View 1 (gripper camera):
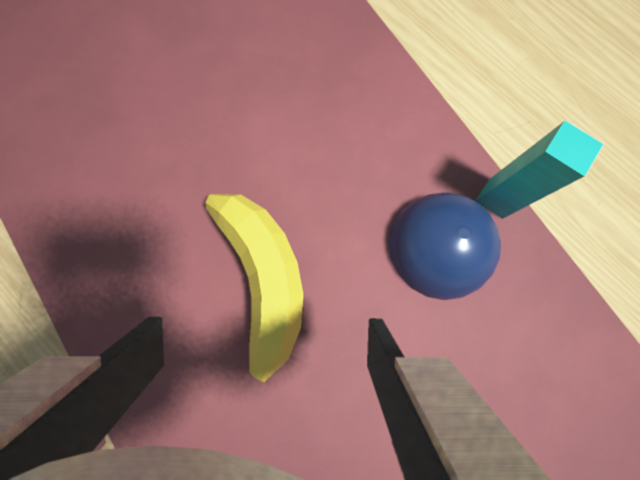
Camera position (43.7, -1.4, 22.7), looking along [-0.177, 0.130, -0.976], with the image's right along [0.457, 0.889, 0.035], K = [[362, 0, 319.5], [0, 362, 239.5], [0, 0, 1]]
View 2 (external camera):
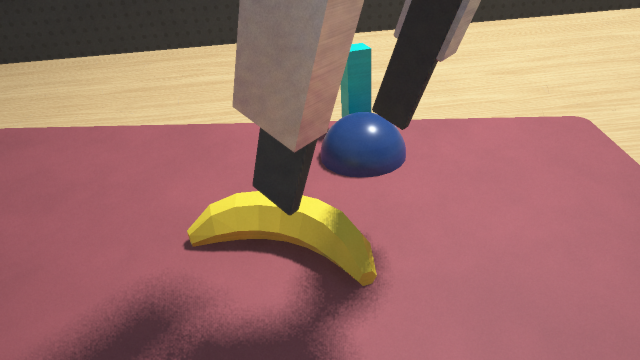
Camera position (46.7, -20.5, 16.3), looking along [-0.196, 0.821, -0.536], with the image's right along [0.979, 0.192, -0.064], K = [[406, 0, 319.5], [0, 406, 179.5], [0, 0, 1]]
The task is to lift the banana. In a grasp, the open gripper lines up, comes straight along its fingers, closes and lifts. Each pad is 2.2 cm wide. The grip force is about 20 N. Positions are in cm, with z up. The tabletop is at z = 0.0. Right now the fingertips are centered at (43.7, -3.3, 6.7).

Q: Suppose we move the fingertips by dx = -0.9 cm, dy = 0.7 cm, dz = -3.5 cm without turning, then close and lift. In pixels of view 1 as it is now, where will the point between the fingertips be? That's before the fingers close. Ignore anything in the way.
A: (278, 314)

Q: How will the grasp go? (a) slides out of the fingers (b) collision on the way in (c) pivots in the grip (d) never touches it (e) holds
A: d

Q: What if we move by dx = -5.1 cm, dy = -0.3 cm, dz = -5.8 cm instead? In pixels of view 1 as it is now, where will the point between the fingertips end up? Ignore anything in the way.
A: (237, 261)

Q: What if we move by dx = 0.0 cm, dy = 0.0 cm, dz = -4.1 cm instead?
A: (275, 336)
